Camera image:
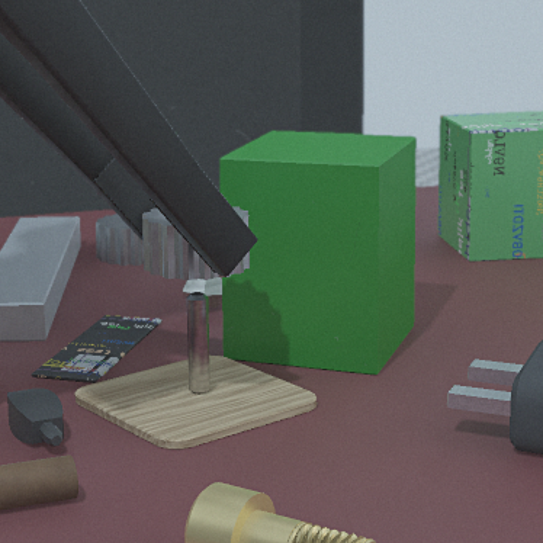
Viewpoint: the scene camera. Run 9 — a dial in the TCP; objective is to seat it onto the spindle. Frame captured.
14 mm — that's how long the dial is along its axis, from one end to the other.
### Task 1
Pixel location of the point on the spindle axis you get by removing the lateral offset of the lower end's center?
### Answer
(196, 267)

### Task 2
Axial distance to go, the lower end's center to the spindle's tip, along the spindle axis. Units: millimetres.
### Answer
7.4 mm

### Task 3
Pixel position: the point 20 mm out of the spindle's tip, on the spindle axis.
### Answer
(195, 222)

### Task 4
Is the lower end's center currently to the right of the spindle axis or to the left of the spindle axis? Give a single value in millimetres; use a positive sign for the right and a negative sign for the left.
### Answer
0.0

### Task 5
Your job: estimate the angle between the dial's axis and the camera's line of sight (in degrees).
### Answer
75 degrees

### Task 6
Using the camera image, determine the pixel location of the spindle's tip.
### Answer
(197, 293)

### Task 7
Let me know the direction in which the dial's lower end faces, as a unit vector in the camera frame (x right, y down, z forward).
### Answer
[0.03, 0.98, 0.22]

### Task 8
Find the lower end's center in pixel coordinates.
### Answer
(196, 265)

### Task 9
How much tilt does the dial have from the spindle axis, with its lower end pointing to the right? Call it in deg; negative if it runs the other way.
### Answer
0

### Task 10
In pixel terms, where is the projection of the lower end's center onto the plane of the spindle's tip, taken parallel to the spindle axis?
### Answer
(197, 292)

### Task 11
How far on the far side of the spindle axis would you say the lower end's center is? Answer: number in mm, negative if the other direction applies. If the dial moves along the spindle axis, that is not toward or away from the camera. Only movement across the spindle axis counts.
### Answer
+1.6
